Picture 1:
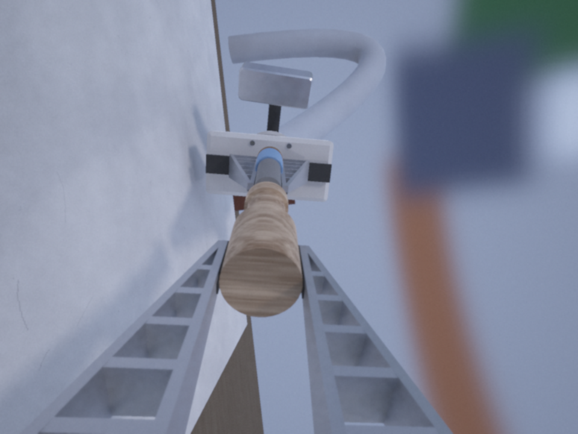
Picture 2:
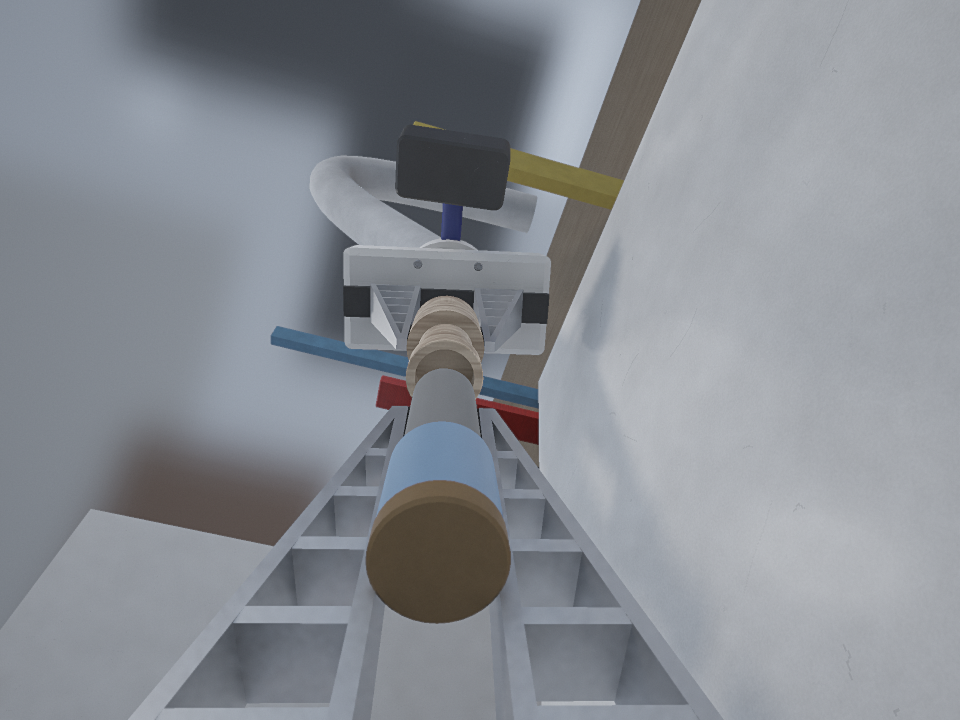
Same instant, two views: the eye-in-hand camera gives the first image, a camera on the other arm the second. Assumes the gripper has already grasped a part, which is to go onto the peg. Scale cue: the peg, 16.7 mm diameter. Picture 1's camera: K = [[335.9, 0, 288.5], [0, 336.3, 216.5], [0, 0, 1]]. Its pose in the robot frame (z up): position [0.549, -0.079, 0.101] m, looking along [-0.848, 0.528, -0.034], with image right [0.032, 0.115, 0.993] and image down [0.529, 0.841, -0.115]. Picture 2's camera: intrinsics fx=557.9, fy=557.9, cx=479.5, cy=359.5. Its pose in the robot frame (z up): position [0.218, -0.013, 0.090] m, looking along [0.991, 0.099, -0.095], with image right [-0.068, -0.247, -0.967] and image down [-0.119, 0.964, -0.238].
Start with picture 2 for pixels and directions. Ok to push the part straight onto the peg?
Yes. It's lined up and straight, so push it straight on.
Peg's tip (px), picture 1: [267, 189]
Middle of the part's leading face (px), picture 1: [266, 201]
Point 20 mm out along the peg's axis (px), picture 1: [266, 202]
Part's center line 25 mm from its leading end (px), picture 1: [265, 220]
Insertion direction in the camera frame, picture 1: [-0.03, -0.41, 0.91]
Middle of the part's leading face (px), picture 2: [444, 378]
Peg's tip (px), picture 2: [444, 398]
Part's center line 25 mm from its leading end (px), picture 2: [445, 358]
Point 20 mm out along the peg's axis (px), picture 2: [444, 377]
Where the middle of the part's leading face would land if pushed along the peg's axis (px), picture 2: [444, 398]
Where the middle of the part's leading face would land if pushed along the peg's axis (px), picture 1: [267, 189]
